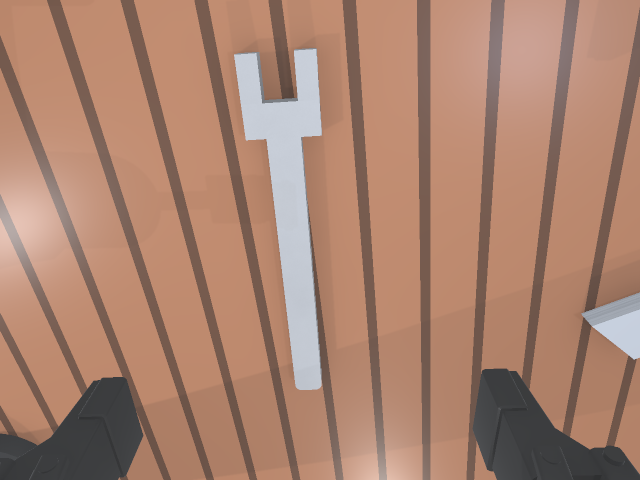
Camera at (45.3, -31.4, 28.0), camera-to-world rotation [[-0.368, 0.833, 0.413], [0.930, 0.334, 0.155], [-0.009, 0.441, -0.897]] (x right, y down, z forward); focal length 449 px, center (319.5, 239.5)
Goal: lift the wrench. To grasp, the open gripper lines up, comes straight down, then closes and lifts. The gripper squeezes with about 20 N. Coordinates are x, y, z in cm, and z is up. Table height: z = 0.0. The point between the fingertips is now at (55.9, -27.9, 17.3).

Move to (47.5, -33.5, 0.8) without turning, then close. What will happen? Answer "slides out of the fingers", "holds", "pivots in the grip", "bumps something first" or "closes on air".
pivots in the grip
